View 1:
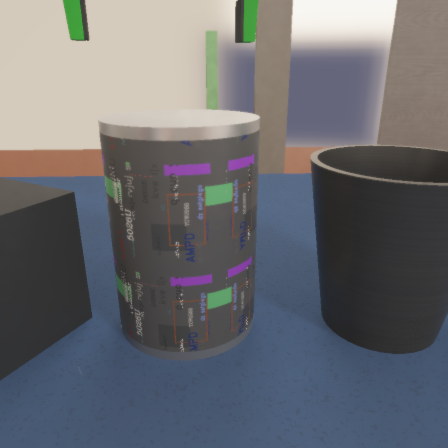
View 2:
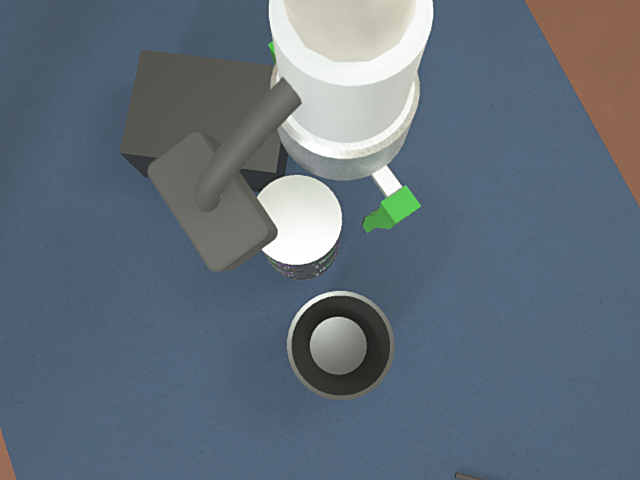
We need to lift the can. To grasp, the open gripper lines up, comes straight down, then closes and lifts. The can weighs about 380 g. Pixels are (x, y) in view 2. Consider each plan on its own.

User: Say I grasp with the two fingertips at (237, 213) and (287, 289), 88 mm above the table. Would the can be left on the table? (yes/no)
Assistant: yes

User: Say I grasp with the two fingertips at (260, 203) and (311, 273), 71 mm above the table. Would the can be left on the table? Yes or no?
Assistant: No
